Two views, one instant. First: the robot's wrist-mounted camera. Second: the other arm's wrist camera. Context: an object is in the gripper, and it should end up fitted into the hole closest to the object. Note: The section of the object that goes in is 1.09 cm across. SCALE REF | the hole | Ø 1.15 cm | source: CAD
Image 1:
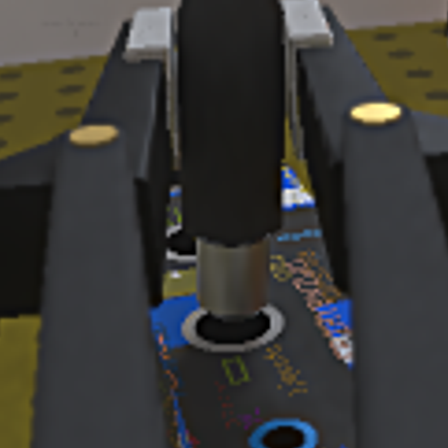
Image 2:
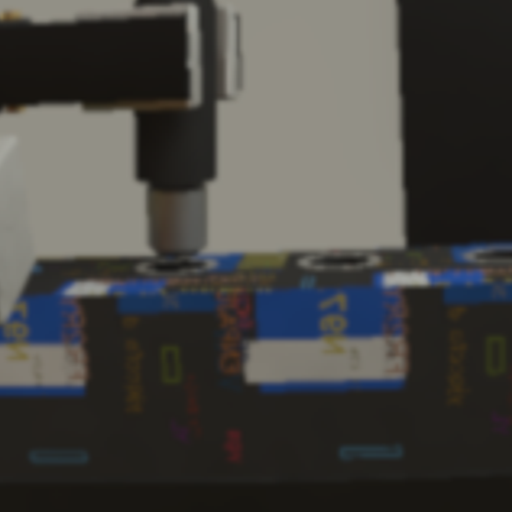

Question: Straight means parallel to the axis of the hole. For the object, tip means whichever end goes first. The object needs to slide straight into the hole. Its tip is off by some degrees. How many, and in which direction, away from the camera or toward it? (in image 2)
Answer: 5 degrees, away from the camera.

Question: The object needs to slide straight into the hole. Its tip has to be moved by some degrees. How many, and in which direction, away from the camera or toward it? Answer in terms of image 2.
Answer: 5 degrees, toward the camera.

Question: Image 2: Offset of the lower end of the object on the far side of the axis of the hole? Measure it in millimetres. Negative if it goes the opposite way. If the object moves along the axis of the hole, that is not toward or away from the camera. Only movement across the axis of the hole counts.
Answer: -0.6

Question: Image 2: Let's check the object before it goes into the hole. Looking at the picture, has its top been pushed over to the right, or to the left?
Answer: Right

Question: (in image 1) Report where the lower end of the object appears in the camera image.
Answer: (233, 308)

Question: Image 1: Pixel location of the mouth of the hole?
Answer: (232, 325)

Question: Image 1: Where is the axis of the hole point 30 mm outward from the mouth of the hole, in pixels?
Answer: (216, 139)

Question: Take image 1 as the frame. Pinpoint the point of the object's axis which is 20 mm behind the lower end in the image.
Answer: (232, 183)

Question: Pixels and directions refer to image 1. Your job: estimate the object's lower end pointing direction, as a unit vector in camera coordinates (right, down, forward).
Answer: [0.00, 0.97, 0.25]

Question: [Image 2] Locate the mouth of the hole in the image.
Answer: (176, 266)

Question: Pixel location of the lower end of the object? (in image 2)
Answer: (177, 253)

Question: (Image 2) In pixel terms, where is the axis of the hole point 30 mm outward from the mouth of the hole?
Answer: (167, 101)

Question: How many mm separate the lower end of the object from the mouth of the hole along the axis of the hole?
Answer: 2.5 mm

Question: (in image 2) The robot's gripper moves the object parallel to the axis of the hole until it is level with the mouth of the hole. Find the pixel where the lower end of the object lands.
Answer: (178, 266)

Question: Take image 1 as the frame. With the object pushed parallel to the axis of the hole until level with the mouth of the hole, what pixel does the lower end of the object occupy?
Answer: (235, 323)
